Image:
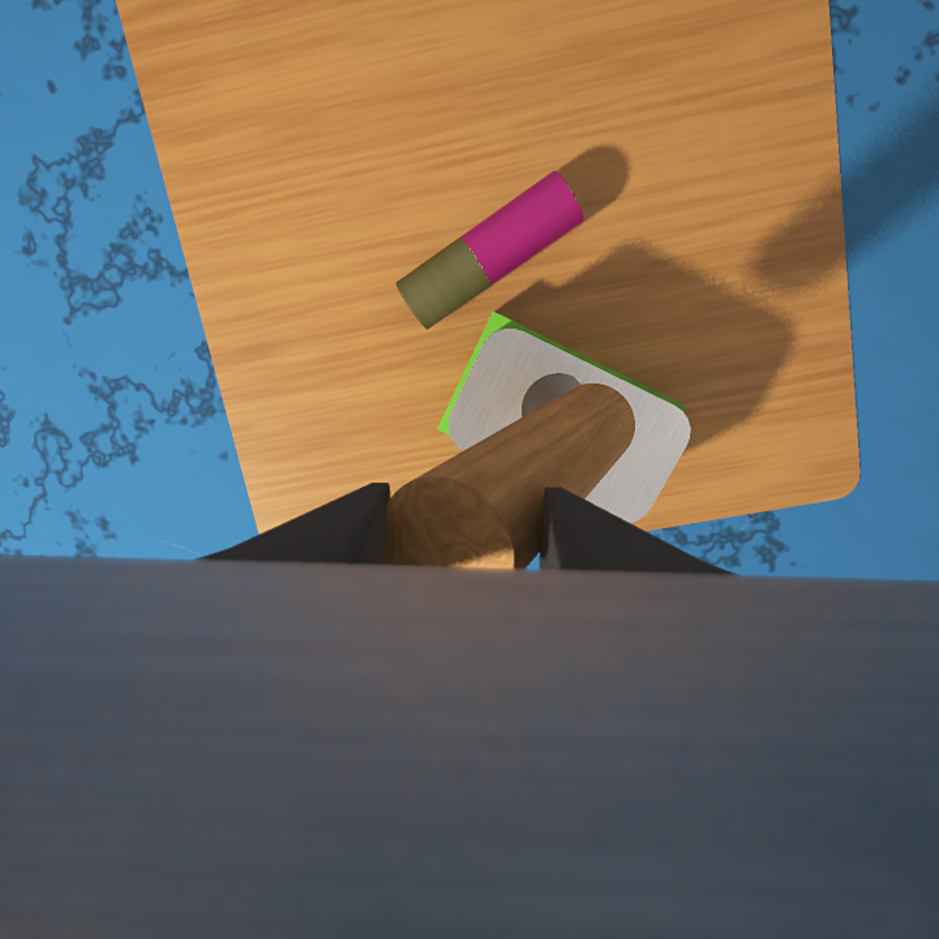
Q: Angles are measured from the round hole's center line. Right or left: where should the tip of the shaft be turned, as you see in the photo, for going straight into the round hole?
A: left

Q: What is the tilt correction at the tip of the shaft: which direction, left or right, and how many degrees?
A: Left, 23°

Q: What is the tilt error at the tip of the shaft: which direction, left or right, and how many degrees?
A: Right, 23°

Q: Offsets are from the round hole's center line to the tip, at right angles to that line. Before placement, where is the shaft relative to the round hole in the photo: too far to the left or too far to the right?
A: It's too far to the right.

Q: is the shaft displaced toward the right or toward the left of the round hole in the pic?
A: toward the right

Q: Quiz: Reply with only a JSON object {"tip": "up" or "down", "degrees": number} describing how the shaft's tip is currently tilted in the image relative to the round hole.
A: {"tip": "up", "degrees": 4}

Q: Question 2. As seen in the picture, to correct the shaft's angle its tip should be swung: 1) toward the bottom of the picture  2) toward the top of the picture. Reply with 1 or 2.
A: 1

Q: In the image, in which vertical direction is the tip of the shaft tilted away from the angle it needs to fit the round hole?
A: Up
